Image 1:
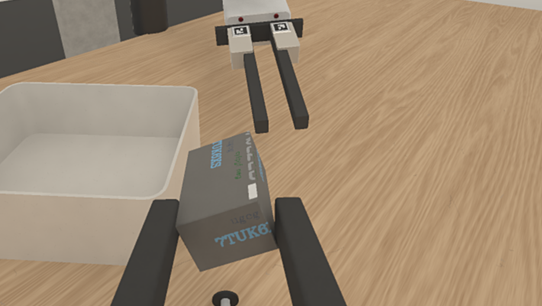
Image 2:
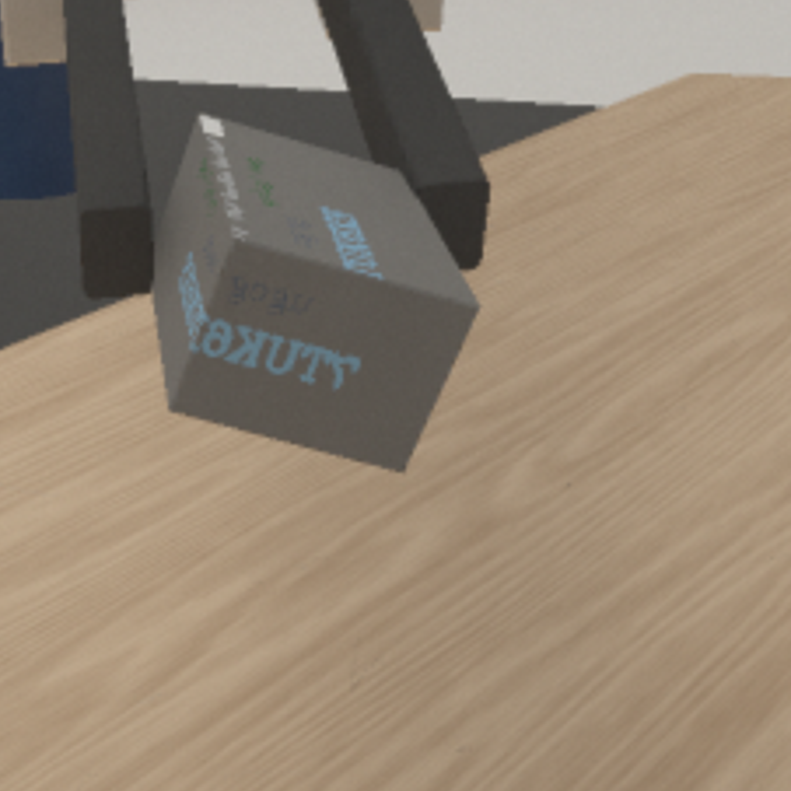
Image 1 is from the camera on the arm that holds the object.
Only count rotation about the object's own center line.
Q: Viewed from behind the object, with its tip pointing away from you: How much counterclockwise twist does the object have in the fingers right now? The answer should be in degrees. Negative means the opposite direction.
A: +20.6
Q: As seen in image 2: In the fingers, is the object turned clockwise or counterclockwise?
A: clockwise
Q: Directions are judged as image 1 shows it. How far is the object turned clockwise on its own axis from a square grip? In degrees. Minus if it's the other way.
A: -20.6
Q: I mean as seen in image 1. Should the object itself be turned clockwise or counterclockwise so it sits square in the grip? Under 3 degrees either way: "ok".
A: clockwise
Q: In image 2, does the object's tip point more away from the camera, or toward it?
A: toward
